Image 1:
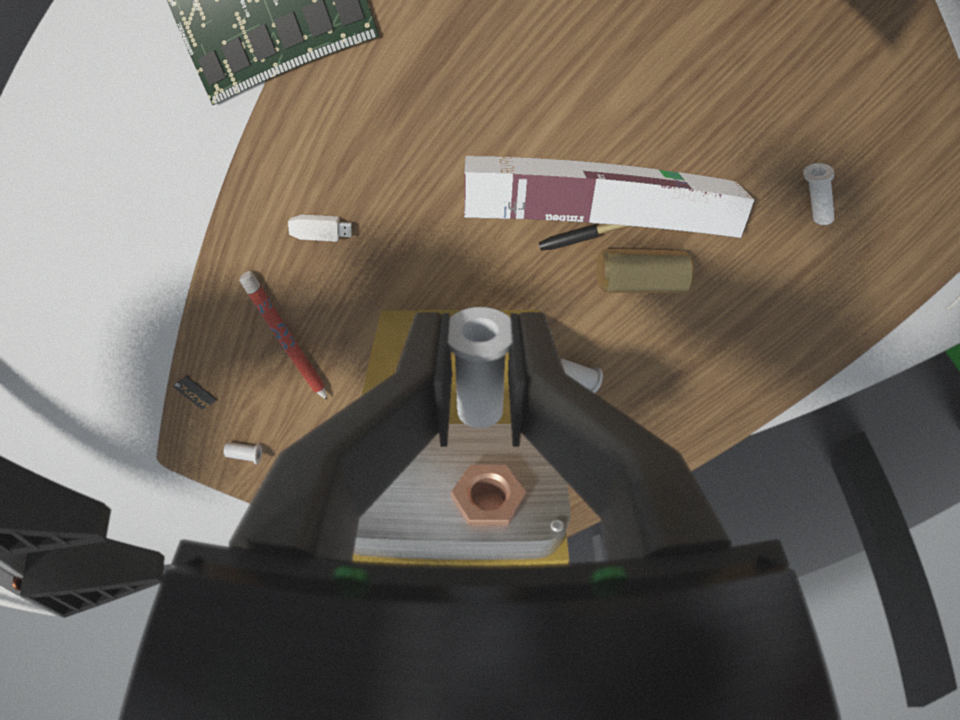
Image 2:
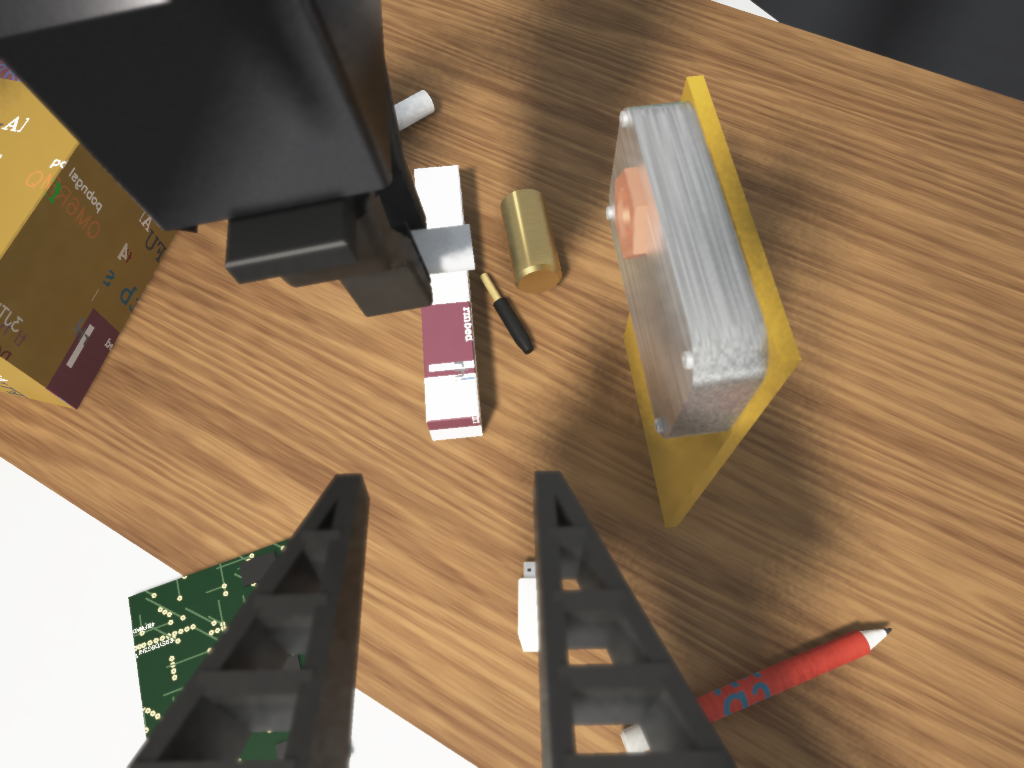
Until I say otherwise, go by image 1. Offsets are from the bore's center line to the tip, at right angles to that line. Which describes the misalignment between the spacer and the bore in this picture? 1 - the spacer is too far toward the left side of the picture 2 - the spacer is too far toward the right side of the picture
1
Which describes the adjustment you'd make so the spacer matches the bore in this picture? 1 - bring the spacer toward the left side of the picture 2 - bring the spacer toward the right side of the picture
2
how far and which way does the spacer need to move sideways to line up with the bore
3 mm right
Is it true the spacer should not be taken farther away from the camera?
Yes
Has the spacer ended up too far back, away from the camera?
Yes
